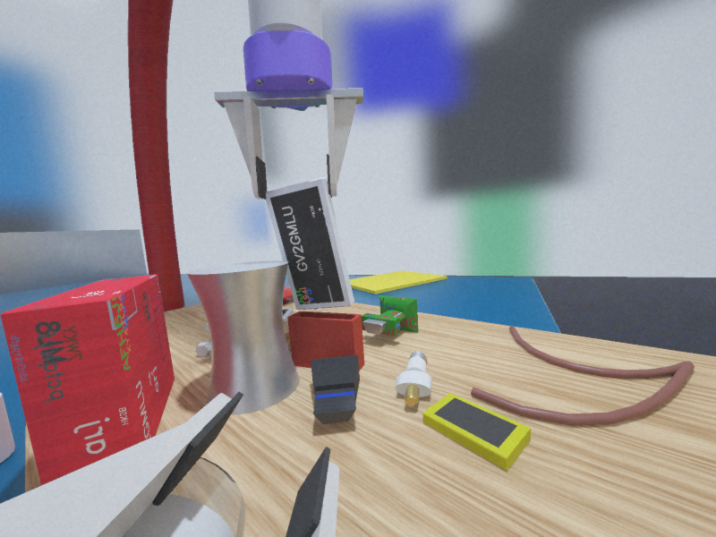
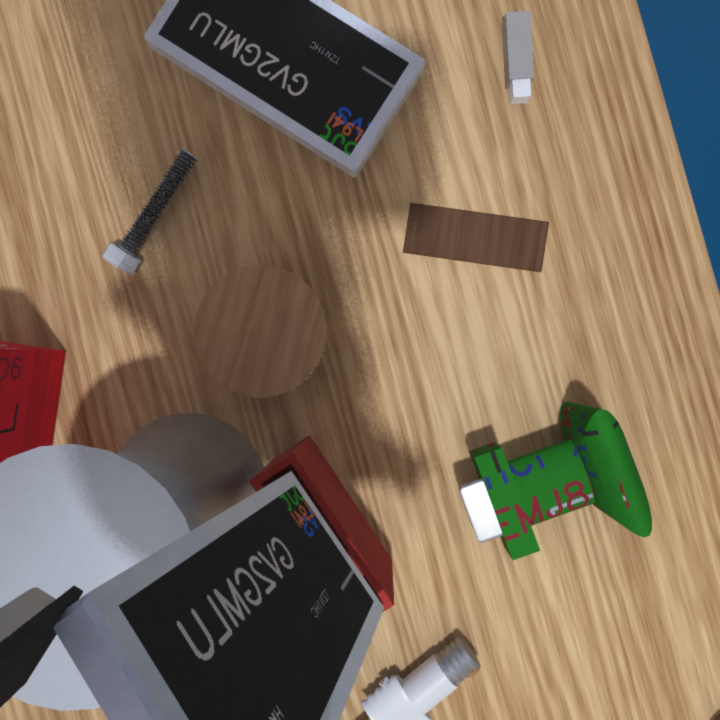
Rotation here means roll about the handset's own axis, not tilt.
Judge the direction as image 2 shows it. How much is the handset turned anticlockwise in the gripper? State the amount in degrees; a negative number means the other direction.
-21
